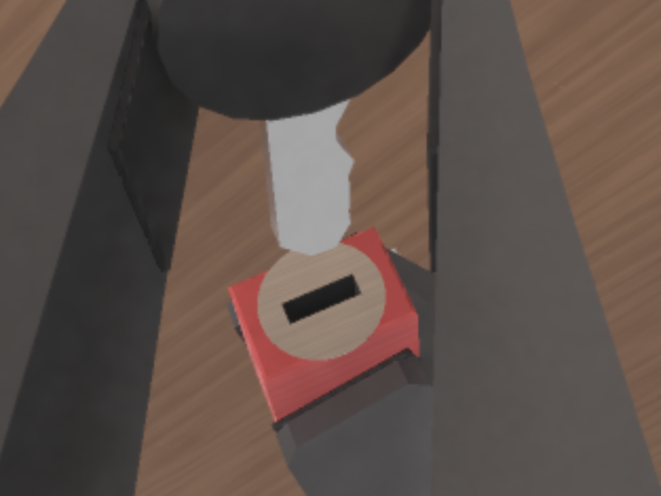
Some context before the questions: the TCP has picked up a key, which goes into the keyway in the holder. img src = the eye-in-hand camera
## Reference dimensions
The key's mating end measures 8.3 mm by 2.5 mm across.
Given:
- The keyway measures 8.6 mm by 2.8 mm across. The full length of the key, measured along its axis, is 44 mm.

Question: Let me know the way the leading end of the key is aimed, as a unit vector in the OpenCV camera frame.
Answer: [-0.05, 0.73, 0.69]

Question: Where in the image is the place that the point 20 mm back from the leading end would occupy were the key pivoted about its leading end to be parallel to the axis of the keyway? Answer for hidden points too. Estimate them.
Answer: (298, 126)

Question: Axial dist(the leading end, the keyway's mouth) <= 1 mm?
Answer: no

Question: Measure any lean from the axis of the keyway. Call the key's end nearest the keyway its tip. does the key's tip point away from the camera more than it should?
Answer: no

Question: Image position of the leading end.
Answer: (319, 241)

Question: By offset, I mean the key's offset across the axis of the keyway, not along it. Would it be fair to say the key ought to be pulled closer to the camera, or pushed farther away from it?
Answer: pushed

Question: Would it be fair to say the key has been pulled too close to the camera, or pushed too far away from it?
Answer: pulled

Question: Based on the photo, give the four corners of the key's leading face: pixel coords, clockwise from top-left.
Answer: (302, 235), (326, 227), (335, 247), (311, 255)

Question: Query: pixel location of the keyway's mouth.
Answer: (321, 298)

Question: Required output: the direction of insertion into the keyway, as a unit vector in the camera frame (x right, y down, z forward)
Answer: [-0.02, 0.63, 0.78]

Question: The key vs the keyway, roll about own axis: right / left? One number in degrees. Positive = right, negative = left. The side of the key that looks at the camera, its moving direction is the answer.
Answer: -1

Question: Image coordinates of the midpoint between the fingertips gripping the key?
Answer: (311, 8)

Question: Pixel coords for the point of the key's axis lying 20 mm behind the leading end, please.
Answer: (309, 100)

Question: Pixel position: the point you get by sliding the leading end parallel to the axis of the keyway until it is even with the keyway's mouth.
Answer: (335, 329)

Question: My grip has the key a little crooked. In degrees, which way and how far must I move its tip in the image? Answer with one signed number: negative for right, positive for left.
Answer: -4°

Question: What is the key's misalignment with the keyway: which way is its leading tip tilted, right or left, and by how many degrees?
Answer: Left, 4 degrees

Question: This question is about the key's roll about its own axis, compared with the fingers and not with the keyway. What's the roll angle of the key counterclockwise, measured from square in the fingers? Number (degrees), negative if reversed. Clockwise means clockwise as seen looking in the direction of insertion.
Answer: 25

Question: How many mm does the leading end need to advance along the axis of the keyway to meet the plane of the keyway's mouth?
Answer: 20.1 mm

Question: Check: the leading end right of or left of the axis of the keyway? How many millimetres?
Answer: 0.8 mm right

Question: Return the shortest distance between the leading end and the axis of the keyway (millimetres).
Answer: 4.0
